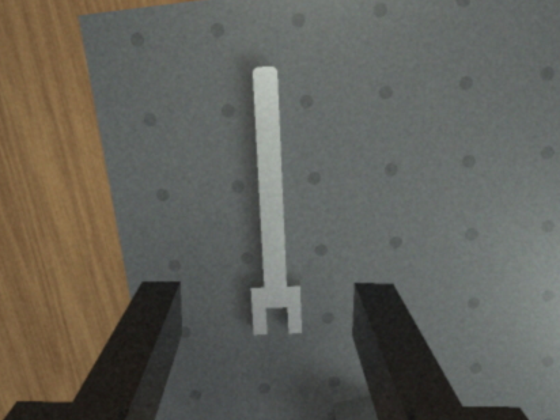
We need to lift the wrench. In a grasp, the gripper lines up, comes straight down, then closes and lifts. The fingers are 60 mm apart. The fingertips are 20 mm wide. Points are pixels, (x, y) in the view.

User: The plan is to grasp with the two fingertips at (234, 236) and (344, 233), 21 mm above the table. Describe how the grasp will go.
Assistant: The fingers miss it, and close on air.
